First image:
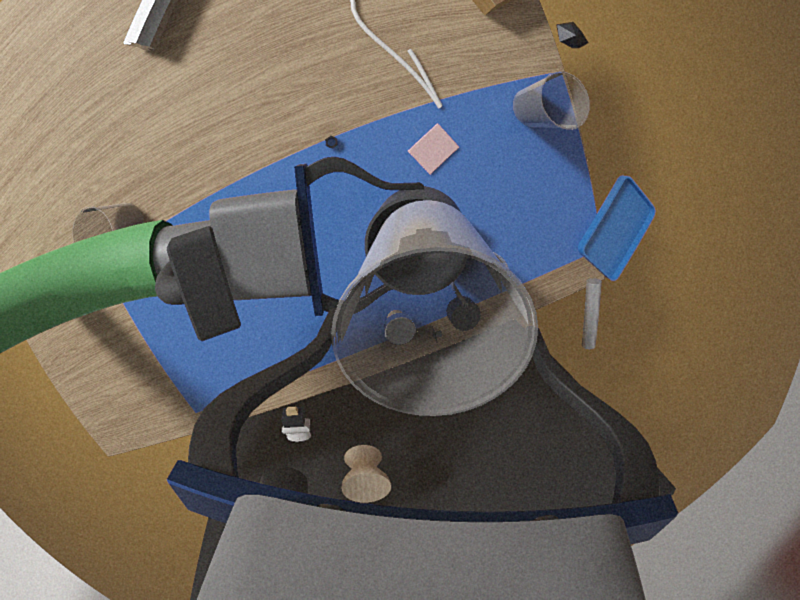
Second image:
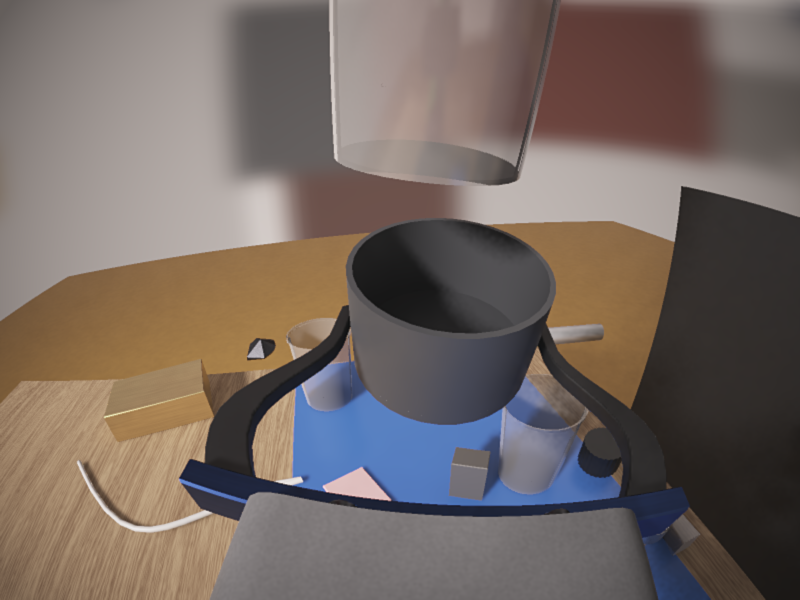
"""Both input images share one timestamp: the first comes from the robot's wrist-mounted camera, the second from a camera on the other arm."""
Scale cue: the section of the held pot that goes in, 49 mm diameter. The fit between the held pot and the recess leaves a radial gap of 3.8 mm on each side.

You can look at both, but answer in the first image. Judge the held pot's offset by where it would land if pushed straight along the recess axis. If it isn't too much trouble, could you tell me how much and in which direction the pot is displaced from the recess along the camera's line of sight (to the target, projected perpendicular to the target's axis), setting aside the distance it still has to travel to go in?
10 mm toward the camera
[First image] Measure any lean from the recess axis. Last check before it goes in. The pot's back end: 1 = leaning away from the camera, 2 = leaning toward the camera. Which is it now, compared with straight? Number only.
1
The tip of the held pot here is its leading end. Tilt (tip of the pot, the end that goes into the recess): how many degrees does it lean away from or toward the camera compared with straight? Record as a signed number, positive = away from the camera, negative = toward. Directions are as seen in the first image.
-2°
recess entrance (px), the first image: (416, 247)
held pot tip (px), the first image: (427, 249)
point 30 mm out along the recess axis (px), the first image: (412, 267)
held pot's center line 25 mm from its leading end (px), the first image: (429, 271)
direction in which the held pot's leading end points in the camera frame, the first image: [0.02, -0.48, 0.87]
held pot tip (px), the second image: (428, 158)
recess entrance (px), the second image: (452, 263)
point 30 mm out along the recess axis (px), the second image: (464, 160)
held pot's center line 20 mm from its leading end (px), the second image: (435, 84)
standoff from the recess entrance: 2.8 cm
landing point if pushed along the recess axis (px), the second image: (422, 248)
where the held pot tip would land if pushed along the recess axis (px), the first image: (428, 233)
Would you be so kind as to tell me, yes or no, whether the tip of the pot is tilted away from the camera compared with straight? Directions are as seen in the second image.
No
